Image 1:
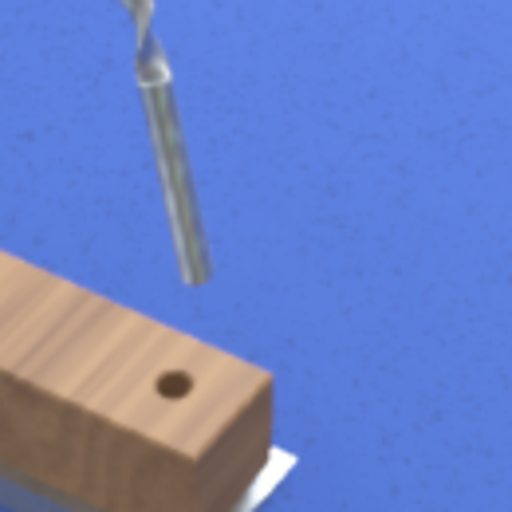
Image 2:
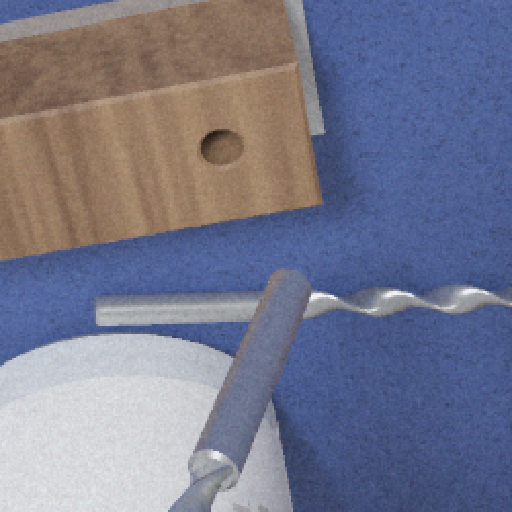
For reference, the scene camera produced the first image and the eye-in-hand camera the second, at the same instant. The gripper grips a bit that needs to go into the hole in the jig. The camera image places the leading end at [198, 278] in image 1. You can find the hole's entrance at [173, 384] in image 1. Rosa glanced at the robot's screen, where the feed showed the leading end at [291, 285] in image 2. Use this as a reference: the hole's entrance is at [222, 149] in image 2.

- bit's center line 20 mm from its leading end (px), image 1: [170, 149]
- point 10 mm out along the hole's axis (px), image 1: [174, 335]
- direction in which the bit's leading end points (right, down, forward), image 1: [0.11, 0.89, 0.45]
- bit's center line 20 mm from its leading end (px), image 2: [243, 399]
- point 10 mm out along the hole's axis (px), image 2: [229, 198]
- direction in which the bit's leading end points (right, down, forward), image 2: [0.37, -0.43, 0.83]
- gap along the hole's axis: 25.1 mm
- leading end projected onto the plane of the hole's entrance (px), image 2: [265, 153]
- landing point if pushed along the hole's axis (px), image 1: [197, 404]
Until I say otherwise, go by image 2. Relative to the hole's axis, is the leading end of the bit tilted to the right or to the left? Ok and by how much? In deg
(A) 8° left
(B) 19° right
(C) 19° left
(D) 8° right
B
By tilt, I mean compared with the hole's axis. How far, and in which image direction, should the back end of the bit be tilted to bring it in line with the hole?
19° to the right
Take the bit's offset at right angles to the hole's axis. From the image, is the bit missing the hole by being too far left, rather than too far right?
No
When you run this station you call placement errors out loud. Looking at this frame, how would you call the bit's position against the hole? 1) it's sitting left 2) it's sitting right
2
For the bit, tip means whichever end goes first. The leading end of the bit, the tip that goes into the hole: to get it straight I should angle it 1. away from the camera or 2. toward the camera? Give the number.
2
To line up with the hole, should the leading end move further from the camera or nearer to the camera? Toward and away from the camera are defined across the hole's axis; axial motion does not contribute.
nearer
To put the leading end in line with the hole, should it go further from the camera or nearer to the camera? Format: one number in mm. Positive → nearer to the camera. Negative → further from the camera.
1.5
